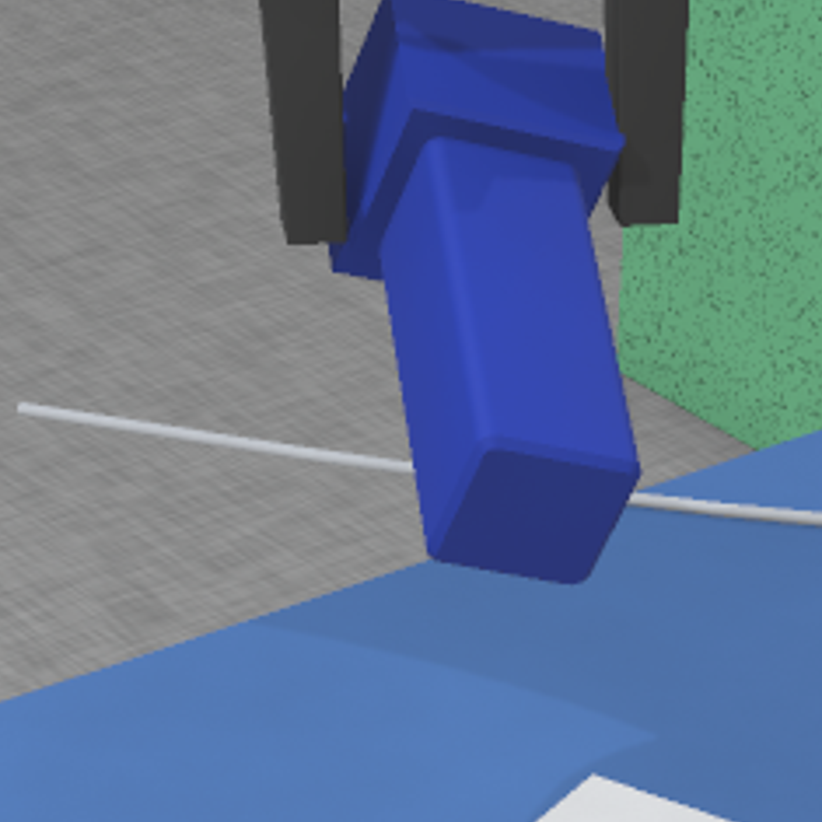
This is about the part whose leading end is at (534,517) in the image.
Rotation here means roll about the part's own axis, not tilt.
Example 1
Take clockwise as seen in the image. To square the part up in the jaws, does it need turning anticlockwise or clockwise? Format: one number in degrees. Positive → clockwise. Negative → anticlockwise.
-19
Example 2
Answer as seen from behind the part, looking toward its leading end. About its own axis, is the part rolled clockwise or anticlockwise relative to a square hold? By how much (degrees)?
19° anticlockwise
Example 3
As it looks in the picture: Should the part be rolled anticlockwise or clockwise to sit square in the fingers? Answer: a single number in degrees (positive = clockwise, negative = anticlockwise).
-19
